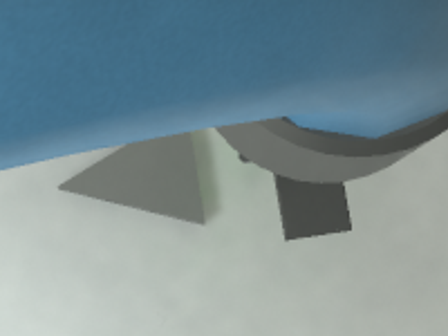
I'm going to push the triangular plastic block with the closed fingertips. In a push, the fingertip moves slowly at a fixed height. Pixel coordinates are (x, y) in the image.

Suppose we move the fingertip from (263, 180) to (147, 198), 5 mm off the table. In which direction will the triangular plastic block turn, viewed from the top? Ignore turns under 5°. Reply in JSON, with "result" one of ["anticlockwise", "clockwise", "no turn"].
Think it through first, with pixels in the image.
In the image, it goes mostly left.
The center of mass is at (149, 174).
The push's line passes below the center of mass.
Pushing left, below the center of mass, turns it clockwise.
Answer: {"result": "clockwise"}
